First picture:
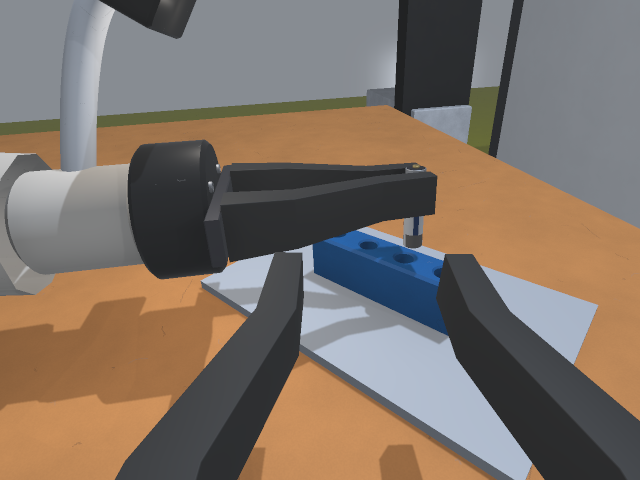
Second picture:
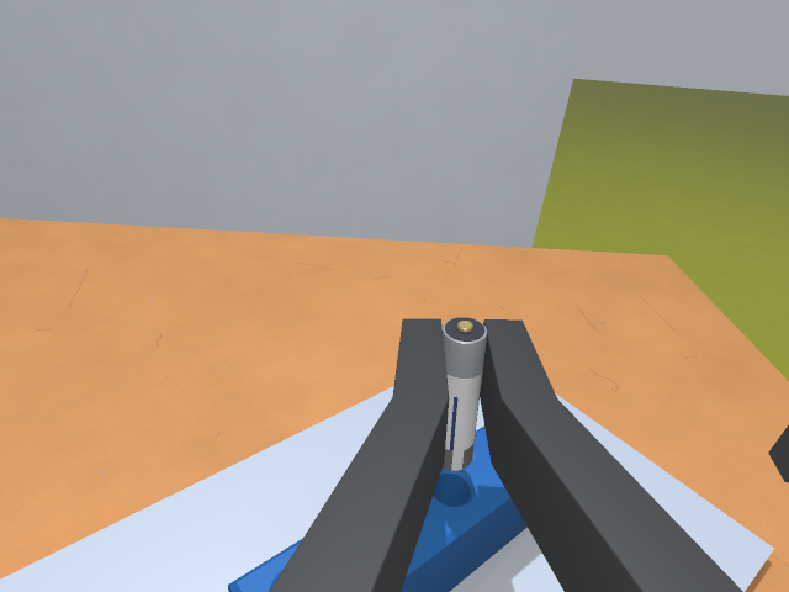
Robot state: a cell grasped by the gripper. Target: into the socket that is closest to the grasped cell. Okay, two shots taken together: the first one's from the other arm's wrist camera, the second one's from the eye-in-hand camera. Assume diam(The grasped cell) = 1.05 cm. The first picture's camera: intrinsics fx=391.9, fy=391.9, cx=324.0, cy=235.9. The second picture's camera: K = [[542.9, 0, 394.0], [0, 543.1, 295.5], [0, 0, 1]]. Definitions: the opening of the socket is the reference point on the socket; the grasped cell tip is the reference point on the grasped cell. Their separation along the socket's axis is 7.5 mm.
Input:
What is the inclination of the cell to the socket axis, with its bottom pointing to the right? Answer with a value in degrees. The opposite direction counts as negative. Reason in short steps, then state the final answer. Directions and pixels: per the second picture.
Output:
Bottom at (453,456)
30 mm back along its center line: (460,374)
If it were straight, that would be at (470,374)
The difference has a component of 9.3 px to the left
At about 4.05 px/mm, that's 9.3 / 4.05 = 2.3 mm
Its upper end leans asin(2.3 / 30) = 4° that way, so its bottom points to the right
=> +4

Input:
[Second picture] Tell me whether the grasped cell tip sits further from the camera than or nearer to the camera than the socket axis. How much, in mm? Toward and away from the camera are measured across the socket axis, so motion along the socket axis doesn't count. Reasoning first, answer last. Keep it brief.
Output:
The second picture: bottom at (453,456), socket at (451,486)
The first picture: bottom at (412,244), socket at (404,257)
Let g be the gap along the axis, d the offset away from the second picture's camera, and s the offset to the right in the second picture
s ≈ -1.2 mm
In the second picture it looks 8.0 mm out along the axis: 0.63 g + 0.77 d = 8.0
In the first picture it looks 4.1 mm across the axis (right is positive): 0.99 d + 0.13 s = 4.1
Solving: g = 7.4 mm, d = 4.3 mm
=> further, 4.3 mm

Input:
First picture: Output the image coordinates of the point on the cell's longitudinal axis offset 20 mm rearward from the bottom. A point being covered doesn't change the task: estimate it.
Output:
(414,211)

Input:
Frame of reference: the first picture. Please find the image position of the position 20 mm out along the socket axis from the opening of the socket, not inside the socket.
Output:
(406,225)

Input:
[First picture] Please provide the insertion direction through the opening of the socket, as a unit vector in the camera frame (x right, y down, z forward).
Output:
[0.04, 0.88, 0.48]

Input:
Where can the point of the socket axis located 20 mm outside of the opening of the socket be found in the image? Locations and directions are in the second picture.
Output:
(462,436)

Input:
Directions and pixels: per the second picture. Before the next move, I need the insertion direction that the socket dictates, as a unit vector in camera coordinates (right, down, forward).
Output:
[-0.08, 0.84, 0.54]

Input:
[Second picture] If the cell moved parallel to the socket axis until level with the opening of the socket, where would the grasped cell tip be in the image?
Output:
(449,474)

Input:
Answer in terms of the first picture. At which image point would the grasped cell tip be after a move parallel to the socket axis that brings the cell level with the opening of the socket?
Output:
(411,256)

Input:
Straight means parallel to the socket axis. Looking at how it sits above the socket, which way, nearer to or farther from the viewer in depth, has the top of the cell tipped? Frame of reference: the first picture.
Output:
Away from the viewer

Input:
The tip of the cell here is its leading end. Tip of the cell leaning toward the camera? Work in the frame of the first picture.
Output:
Yes
